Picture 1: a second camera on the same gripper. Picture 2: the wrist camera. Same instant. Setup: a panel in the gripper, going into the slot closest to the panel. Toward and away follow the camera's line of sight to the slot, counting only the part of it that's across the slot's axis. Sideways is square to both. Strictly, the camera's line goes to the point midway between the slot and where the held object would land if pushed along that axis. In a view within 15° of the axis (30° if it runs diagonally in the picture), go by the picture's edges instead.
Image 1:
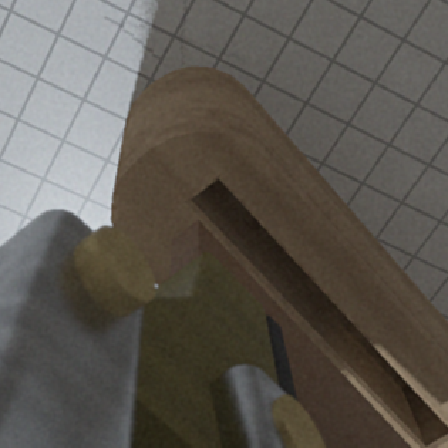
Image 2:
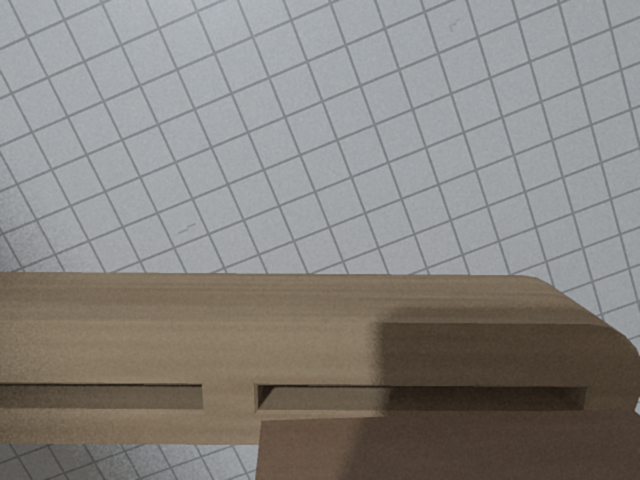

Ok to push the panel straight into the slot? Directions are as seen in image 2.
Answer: No. Swing the panel's back end 3° left, pivoting on its leading end. Move the panel 2.8 mm left and 1.3 mm away from the camera. Then push it straight in.
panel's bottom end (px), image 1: (328, 379)
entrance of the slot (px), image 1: (332, 326)
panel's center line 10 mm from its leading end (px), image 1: (342, 432)
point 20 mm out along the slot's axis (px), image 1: (364, 424)
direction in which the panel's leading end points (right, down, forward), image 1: [0.02, -0.31, 0.95]
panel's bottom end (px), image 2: (449, 426)
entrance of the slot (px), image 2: (422, 400)
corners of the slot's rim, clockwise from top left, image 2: (257, 386), (588, 388), (585, 413), (257, 411)
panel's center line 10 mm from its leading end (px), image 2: (470, 466)
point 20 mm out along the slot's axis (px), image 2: (448, 470)
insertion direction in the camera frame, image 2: [0.00, -0.23, 0.97]
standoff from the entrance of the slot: 11.8 mm
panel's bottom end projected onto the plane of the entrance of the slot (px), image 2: (433, 389)
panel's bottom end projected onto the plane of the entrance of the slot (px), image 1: (312, 326)
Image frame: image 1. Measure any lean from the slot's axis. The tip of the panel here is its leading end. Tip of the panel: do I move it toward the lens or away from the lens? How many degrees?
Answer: Toward the lens, 3°
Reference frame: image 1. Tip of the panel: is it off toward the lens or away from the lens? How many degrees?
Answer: Away from the lens, 3°
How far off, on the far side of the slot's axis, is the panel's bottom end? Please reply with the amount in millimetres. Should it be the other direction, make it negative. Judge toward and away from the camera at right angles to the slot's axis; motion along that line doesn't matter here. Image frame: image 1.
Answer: -1.1
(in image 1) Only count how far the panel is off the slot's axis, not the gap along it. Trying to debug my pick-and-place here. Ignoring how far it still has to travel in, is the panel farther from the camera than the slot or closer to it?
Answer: Closer
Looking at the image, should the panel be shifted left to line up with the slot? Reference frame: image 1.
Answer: No
